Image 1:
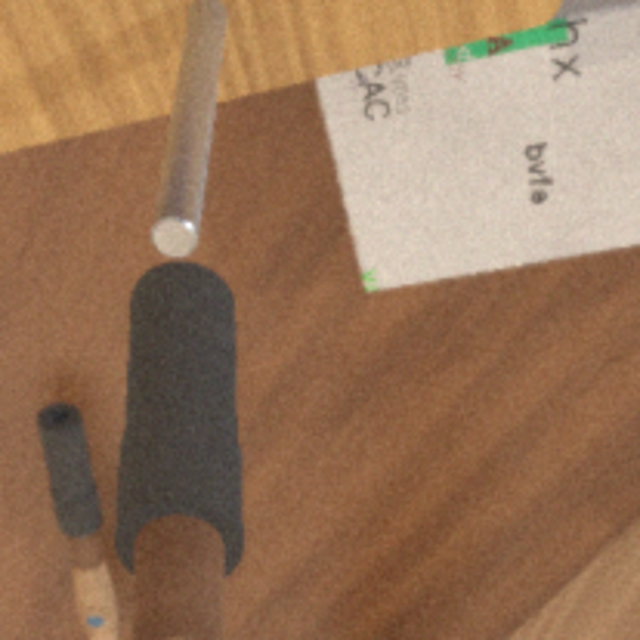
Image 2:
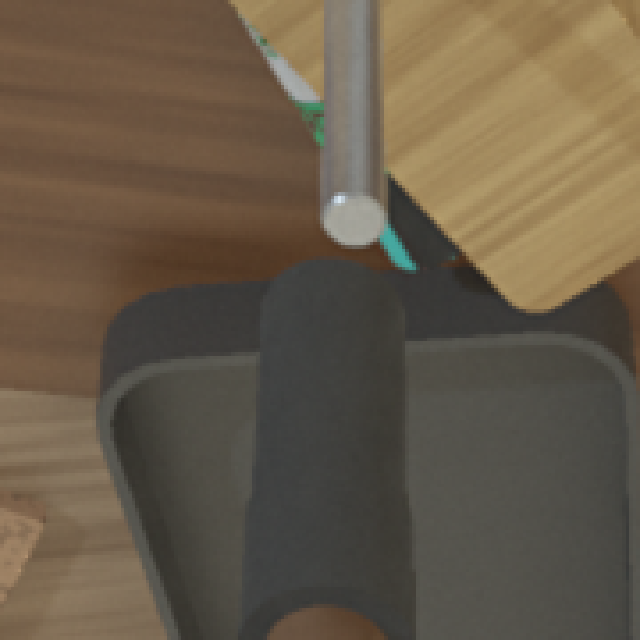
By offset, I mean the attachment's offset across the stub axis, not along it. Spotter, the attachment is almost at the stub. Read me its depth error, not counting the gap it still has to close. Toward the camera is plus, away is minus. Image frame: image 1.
+1 mm
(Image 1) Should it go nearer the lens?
No
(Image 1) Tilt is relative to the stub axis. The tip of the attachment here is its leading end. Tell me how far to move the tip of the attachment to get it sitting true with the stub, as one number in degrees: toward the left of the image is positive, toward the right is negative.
-4°
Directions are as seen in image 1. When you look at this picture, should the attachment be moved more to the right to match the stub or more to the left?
left
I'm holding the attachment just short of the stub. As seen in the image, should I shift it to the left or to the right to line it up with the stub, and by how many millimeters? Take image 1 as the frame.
To the left, 2 mm
